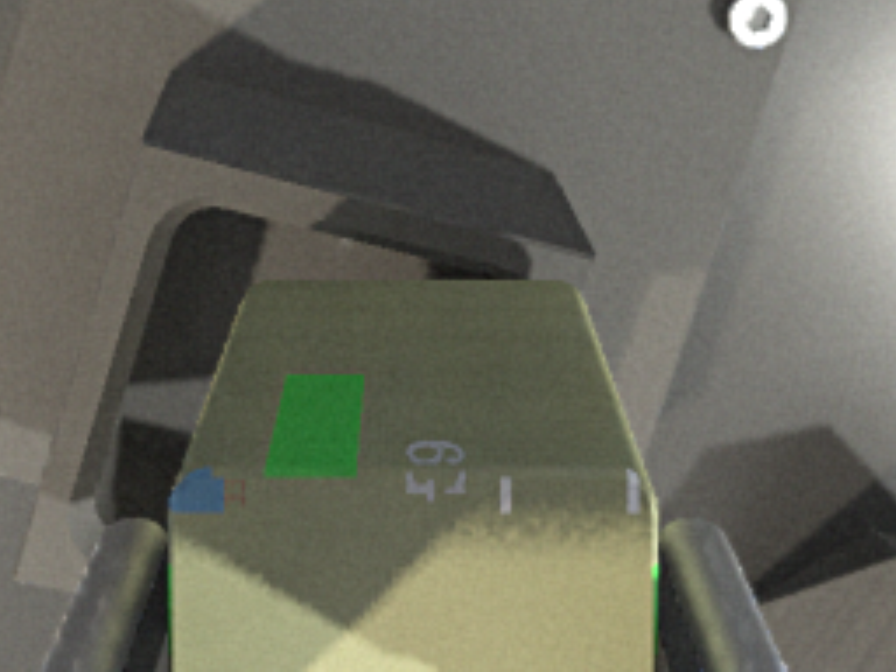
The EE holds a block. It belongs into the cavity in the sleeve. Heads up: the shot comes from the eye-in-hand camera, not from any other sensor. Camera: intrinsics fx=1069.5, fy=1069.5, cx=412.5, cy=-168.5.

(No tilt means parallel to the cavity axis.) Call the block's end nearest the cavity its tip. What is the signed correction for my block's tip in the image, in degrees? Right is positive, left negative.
-4.7°
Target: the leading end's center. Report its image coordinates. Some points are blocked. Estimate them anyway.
(412, 448)
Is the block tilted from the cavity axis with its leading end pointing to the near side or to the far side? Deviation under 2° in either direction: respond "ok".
far side
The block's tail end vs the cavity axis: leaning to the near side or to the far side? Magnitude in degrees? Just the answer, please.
near side, 6.0°
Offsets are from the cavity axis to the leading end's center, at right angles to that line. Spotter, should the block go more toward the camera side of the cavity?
Yes
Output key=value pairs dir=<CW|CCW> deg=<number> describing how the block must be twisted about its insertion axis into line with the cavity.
dir=CW deg=17.0
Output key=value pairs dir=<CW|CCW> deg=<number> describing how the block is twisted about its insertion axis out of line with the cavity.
dir=CCW deg=17.0
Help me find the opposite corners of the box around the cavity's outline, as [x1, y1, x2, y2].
[79, 206, 530, 618]
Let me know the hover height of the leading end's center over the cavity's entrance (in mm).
3.7 mm
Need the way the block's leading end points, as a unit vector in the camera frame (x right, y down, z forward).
[0.00, 0.00, 1.00]
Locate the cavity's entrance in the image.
(306, 419)
